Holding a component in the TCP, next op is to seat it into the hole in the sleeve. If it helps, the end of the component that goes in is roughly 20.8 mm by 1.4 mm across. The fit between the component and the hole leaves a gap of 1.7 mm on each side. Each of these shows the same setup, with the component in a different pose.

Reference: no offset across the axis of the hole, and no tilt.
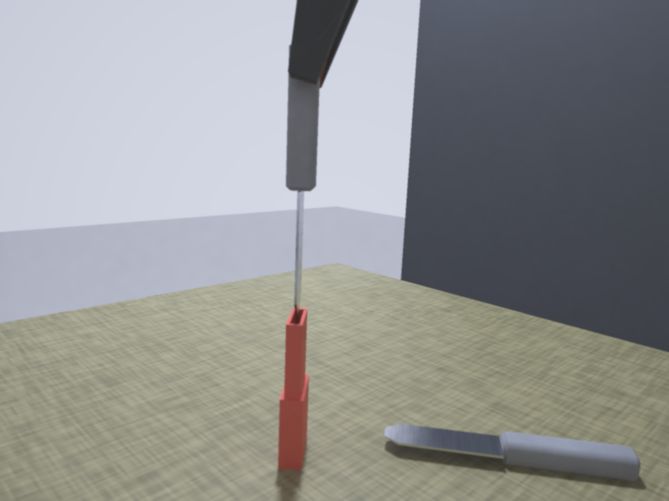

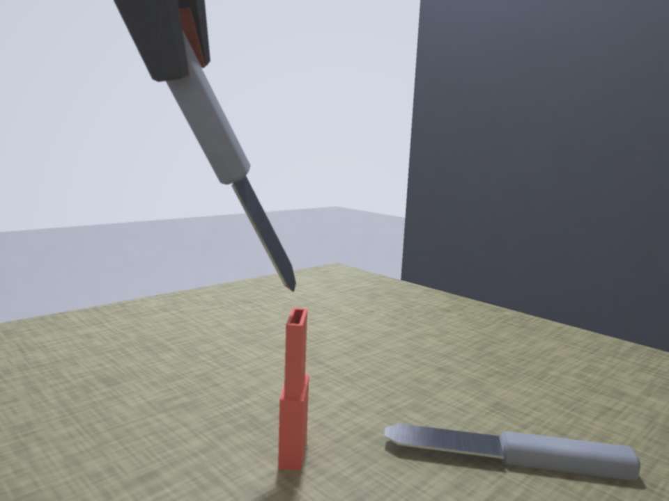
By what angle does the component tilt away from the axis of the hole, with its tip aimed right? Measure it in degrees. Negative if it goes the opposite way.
26
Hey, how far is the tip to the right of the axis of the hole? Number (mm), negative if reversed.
-1.7
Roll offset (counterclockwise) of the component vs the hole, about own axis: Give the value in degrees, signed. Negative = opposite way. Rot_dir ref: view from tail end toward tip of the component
-3
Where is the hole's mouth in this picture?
(297, 316)
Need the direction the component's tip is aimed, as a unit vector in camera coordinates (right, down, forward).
[0.39, 0.83, 0.40]
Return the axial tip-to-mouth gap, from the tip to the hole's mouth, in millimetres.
14.9 mm
